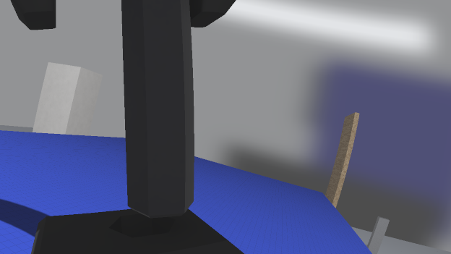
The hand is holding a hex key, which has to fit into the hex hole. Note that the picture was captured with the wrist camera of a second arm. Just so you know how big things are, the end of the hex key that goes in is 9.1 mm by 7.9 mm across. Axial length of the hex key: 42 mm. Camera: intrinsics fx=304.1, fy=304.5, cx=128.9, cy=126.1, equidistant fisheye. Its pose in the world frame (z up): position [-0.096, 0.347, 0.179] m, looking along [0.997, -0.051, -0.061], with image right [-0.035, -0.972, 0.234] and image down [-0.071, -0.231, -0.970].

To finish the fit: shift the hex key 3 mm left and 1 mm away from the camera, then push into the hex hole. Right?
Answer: No. Roll the hex key 7° counterclockwise, as seen from its tail end. Then make that move, and guide it straight in.

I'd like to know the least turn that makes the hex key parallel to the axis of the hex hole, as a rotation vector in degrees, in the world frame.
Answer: [-1, 2, -1]

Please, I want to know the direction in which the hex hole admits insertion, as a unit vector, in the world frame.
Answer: [-0.01, -0.28, -0.96]

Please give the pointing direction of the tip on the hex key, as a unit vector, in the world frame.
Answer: [0.02, -0.26, -0.96]
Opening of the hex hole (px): (142, 223)
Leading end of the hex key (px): (161, 207)
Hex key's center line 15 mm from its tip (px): (159, 95)
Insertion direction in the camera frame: [0.05, 1.00, 0.06]
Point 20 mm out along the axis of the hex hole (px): (136, 79)
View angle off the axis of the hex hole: 68°
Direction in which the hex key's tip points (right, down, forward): [0.03, 1.00, 0.09]
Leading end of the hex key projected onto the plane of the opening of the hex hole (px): (161, 225)
